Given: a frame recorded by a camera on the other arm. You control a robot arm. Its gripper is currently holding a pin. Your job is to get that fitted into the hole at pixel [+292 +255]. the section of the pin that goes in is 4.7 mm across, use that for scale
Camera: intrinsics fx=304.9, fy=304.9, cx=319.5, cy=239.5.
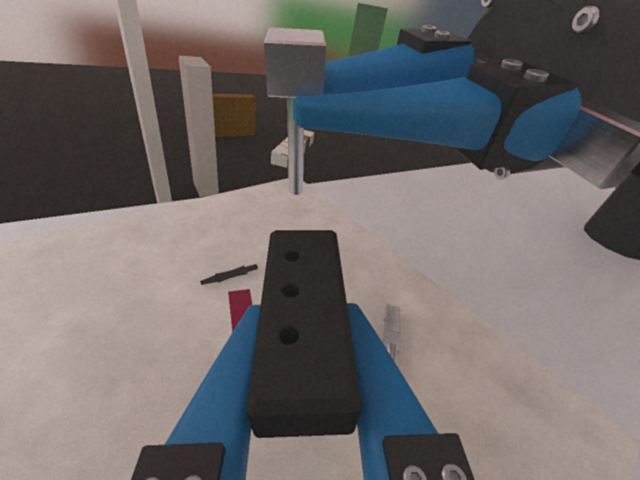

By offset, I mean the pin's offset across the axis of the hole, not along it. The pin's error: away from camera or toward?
Away from the camera.

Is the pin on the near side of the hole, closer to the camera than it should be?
No

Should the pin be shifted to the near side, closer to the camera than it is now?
Yes

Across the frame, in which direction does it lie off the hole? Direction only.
right

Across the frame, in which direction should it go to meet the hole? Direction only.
left

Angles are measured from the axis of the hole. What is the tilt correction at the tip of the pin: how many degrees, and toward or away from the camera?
6° toward the camera

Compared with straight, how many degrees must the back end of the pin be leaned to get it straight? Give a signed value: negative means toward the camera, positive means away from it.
+6°
